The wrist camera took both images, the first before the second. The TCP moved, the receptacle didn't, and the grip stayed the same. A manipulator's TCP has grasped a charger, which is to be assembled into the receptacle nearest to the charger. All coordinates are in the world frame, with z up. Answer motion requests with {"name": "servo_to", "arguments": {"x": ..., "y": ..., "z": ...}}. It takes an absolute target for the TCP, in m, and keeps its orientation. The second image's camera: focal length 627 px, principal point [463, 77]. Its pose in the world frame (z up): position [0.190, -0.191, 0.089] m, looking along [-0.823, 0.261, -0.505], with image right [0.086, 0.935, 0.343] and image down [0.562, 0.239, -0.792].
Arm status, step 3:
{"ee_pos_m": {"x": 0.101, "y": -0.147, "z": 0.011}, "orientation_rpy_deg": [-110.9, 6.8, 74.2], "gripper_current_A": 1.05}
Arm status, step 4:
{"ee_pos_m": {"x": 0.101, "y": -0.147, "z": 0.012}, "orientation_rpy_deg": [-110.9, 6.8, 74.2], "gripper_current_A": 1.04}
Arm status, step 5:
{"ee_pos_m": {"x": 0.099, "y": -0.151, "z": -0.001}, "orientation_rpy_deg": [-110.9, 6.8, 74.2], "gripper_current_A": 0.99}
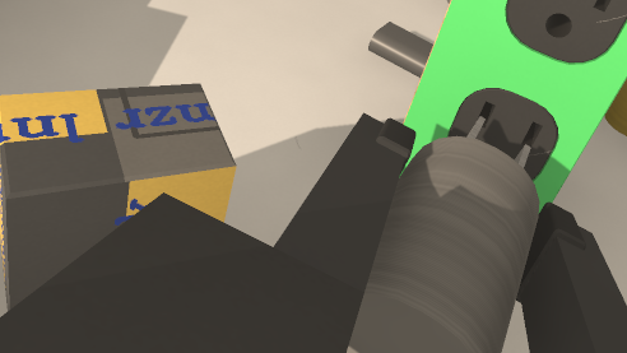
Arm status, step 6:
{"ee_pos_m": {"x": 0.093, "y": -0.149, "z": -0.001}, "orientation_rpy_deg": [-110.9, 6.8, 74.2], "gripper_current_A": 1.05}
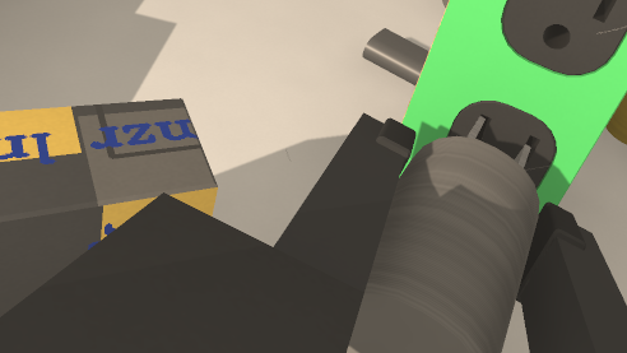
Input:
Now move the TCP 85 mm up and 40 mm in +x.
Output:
{"name": "servo_to", "arguments": {"x": 0.133, "y": -0.149, "z": 0.084}}
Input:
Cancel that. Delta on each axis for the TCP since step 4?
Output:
{"x": -0.008, "y": -0.002, "z": -0.013}
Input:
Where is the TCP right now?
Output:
{"x": 0.093, "y": -0.149, "z": -0.001}
